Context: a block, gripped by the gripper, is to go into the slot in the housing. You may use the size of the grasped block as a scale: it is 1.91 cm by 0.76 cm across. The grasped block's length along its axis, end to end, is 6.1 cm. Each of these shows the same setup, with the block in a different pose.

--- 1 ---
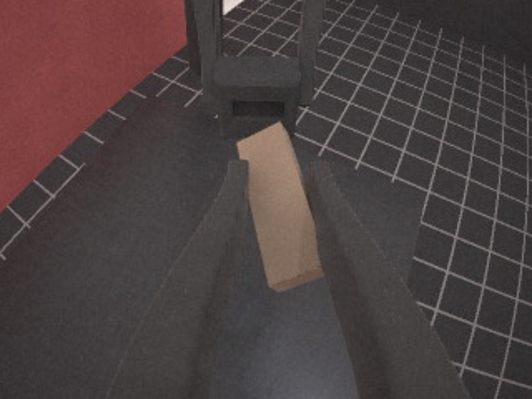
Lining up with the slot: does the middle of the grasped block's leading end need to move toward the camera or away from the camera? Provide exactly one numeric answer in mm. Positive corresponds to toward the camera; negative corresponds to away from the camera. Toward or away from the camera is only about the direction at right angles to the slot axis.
-3.8

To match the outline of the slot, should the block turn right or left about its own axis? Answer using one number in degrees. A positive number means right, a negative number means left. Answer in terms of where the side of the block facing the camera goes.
25.7

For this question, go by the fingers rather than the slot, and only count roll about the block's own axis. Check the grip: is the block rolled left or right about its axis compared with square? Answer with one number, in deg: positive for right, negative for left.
-26.7

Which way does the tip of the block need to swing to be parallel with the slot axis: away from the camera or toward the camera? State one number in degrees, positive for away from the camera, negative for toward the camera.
-9.2
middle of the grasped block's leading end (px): [262, 137]
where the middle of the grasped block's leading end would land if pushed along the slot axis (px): [263, 105]
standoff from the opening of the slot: 16.6 mm

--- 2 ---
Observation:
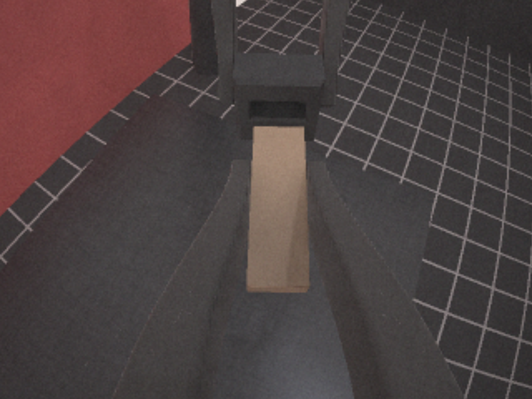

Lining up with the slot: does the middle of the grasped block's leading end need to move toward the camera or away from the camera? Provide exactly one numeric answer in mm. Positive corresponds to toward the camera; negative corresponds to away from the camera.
0.0

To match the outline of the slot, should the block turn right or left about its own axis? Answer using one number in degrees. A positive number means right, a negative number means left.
0.0

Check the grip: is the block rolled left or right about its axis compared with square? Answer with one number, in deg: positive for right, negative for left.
0.0

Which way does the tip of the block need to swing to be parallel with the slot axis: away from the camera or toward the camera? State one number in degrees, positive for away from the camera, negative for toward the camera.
0.0
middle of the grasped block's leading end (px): [278, 132]
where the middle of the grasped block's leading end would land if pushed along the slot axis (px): [278, 111]
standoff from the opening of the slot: 10.5 mm

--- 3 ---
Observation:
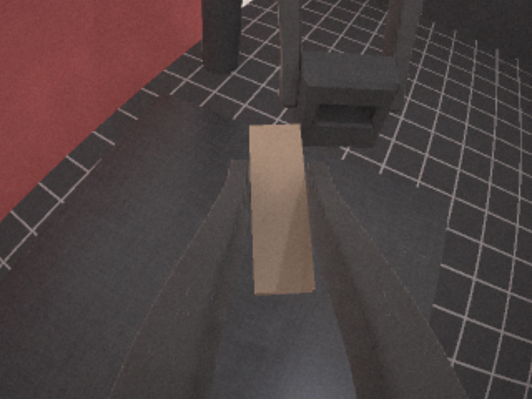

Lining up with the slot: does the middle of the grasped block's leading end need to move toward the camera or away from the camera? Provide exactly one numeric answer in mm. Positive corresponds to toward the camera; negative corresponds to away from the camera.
3.8

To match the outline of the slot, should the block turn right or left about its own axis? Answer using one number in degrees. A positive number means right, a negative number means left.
1.2

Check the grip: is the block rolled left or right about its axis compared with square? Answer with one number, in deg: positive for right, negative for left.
0.2

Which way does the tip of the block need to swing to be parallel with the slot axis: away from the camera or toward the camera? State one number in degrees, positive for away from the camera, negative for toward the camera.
7.0
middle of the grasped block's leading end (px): [274, 129]
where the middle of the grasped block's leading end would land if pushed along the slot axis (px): [274, 127]
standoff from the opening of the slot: 1.2 mm

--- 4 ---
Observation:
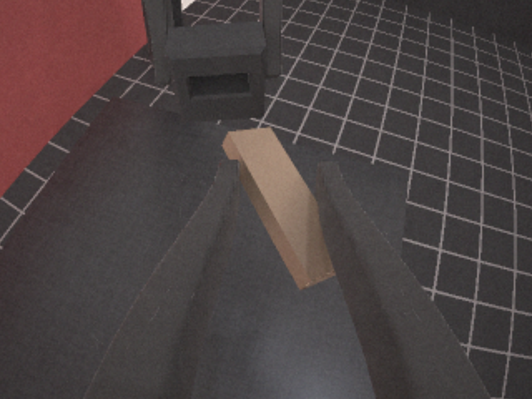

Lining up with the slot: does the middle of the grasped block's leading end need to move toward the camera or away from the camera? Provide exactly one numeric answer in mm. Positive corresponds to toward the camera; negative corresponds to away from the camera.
15.2

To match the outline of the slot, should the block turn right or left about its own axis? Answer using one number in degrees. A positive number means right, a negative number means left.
-23.6

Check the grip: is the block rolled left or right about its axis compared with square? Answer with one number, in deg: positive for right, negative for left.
24.0

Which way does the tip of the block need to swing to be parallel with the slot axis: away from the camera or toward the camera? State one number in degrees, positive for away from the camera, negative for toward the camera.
1.1
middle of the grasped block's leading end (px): [246, 135]
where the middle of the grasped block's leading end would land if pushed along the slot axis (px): [244, 111]
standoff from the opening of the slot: 12.1 mm
